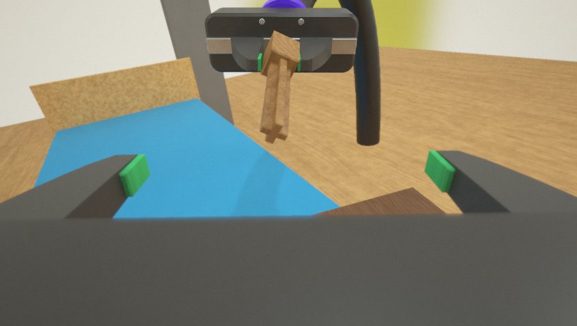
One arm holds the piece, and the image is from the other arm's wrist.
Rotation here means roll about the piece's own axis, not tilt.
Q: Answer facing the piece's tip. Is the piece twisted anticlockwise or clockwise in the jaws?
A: Clockwise

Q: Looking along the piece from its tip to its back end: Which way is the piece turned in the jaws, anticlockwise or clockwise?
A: Clockwise
